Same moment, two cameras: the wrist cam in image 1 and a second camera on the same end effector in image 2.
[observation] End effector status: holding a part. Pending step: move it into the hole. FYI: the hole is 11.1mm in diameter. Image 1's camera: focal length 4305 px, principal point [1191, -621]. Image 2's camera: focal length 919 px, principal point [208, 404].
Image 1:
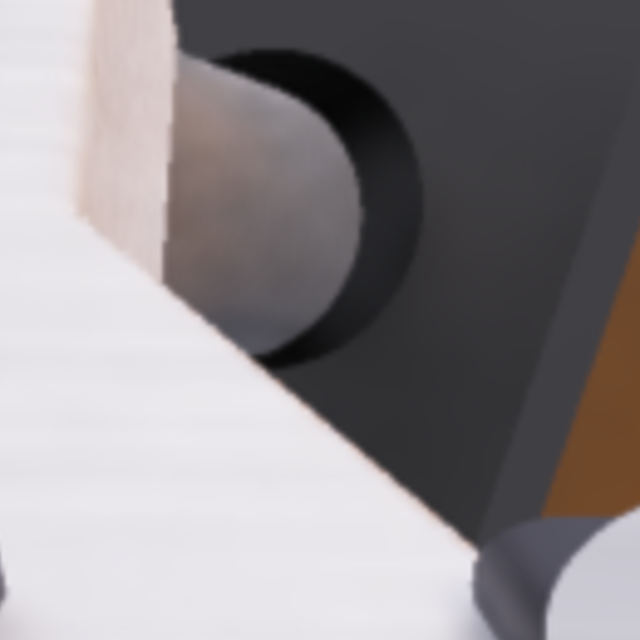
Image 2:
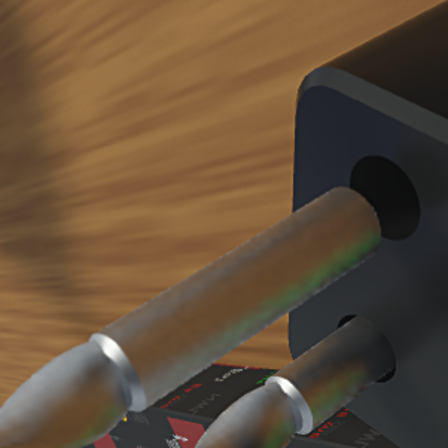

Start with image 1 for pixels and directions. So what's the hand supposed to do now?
Move the part 0.8 mm up in the image. Then slide it straight in.
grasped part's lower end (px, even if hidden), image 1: [229, 222]
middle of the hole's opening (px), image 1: [264, 208]
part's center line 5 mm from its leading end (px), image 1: [197, 214]
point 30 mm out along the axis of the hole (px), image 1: [48, 152]
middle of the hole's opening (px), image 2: [383, 198]
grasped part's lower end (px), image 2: [356, 220]
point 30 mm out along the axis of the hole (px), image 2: [198, 317]
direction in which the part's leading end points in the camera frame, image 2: [0.74, -0.52, 0.42]
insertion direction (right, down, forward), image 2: [0.74, -0.52, 0.42]
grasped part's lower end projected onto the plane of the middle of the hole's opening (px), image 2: [388, 199]
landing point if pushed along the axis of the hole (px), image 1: [264, 230]
